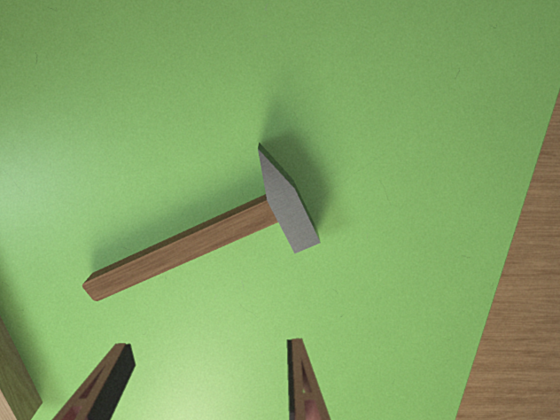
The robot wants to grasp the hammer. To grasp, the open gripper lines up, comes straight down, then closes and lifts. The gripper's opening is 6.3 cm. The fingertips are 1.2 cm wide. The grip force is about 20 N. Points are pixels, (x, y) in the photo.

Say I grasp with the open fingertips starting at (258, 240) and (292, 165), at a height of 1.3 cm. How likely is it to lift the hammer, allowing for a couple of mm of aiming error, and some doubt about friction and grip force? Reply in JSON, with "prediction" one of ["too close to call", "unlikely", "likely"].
{"prediction": "likely"}
